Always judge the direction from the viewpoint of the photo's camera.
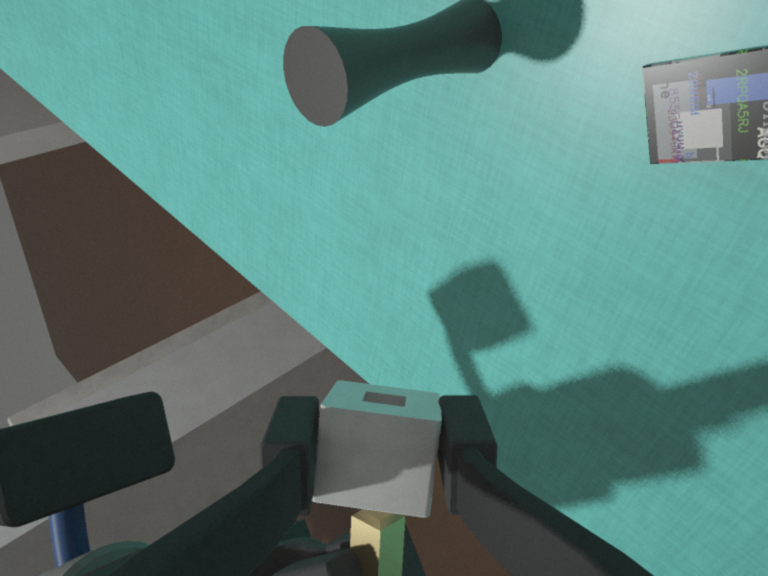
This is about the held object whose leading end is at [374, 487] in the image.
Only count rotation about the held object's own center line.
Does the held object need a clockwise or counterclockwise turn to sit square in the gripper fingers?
Counterclockwise
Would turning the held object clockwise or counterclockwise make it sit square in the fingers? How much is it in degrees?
4.7° counterclockwise
